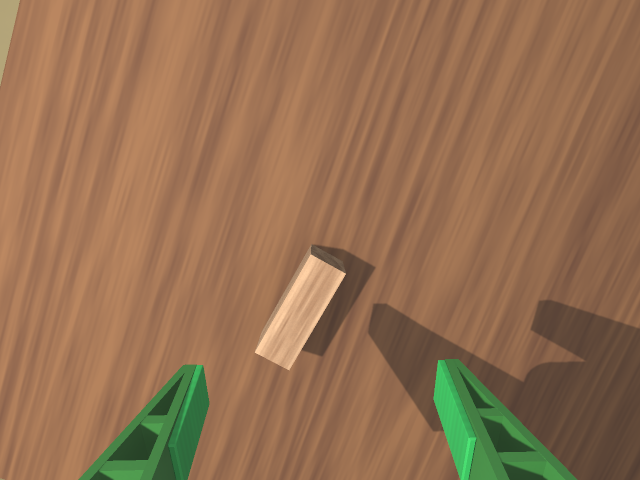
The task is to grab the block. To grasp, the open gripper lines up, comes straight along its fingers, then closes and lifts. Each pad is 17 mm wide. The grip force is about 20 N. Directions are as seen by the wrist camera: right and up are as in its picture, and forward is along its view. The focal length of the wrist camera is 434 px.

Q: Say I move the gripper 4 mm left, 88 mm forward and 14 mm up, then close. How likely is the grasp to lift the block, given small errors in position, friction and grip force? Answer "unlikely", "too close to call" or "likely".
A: too close to call
